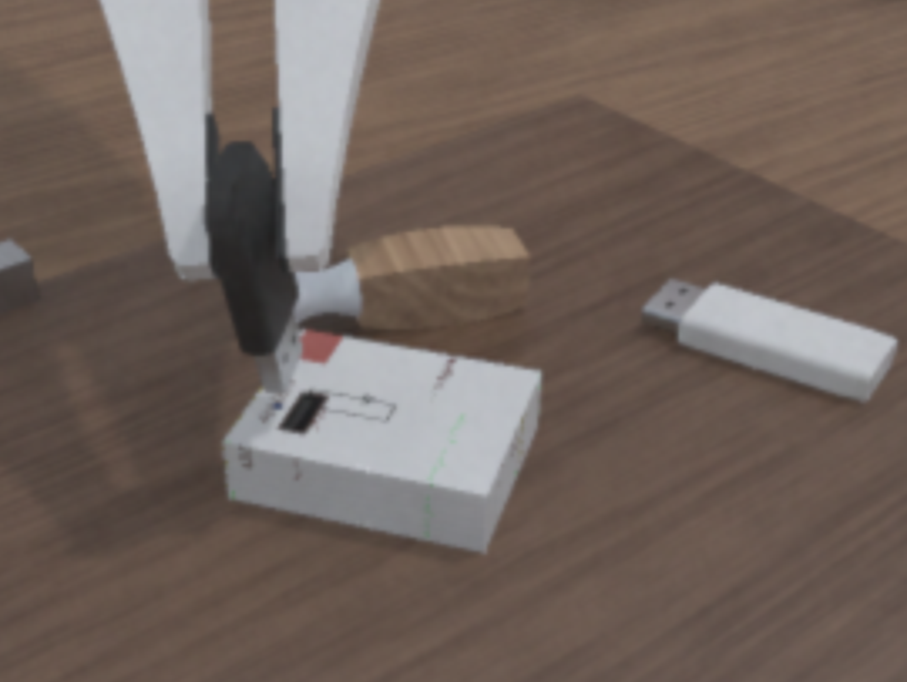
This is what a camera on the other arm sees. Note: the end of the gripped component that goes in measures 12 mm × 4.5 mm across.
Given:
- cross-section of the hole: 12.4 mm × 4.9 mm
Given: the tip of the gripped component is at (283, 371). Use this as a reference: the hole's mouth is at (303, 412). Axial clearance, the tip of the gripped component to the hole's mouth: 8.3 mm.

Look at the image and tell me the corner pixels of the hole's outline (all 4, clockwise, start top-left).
(303, 392), (327, 396), (303, 433), (279, 428)
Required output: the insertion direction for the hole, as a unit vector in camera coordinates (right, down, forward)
[0.01, 0.78, 0.63]
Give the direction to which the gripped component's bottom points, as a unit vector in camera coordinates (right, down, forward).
[0.13, 0.68, 0.72]
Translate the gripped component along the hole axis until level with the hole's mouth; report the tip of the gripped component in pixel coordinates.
(286, 407)
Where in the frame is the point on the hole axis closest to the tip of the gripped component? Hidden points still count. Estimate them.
(301, 375)
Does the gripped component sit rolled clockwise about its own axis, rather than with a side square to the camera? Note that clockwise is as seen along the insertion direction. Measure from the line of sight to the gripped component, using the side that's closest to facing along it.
yes
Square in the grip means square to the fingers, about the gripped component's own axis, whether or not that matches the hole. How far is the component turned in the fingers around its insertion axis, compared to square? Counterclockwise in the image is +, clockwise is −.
-15°
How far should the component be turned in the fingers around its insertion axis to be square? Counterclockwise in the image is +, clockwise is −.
15°
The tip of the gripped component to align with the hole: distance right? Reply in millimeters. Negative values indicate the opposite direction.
3
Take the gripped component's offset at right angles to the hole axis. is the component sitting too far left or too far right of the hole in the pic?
too far left
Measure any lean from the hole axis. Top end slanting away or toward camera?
toward
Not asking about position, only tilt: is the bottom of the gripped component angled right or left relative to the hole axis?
right
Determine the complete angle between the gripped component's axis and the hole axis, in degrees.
11°
